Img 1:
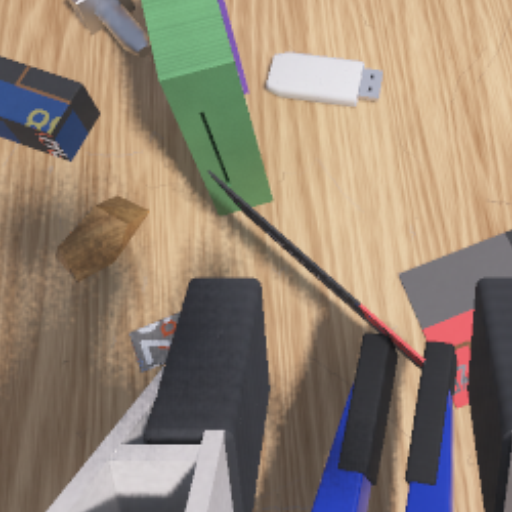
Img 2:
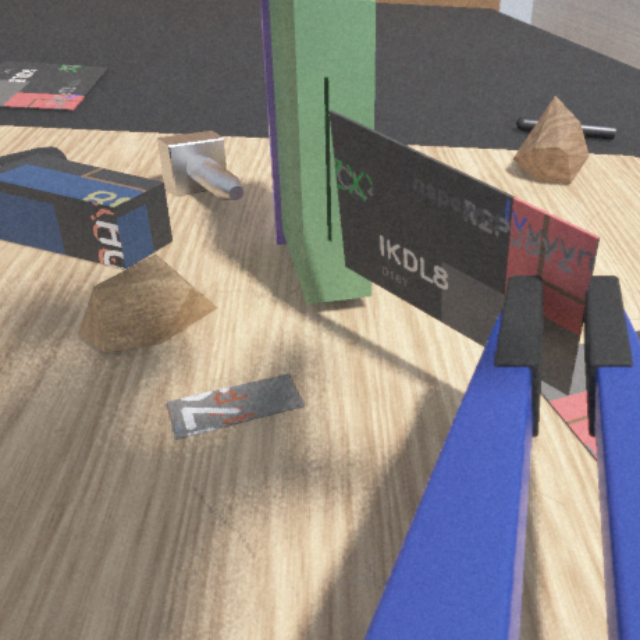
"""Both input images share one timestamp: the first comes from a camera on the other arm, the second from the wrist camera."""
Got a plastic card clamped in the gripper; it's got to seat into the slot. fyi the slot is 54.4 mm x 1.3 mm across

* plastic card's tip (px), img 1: (228, 193)
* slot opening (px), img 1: (216, 152)
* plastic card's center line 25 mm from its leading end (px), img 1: (282, 241)
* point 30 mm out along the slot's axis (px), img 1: (236, 231)
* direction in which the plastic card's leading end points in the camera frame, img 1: [-0.75, -0.61, 0.26]
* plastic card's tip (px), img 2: (338, 194)
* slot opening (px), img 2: (328, 165)
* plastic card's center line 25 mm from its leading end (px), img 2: (401, 228)
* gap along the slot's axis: 14.6 mm
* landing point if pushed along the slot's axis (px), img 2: (328, 175)
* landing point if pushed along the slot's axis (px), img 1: (219, 157)

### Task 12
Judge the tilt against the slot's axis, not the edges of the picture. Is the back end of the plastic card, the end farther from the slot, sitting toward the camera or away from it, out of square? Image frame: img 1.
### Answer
Away from it

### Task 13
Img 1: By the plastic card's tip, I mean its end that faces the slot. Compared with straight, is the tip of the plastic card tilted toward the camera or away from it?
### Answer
The tip is tilted 2° toward the camera.

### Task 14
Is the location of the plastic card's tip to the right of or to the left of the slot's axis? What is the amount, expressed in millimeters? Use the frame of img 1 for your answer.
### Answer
0.4 mm right

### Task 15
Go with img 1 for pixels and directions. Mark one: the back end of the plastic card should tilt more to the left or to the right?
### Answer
left

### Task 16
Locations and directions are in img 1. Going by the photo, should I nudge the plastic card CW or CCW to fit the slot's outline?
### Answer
Nudge it 8° CW.

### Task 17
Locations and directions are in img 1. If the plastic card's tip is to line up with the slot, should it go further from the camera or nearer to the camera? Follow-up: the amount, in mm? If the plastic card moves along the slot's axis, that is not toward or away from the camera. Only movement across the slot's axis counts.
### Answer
3.4 mm nearer

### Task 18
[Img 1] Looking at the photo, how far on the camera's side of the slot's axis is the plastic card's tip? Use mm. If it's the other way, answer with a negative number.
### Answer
-3.4
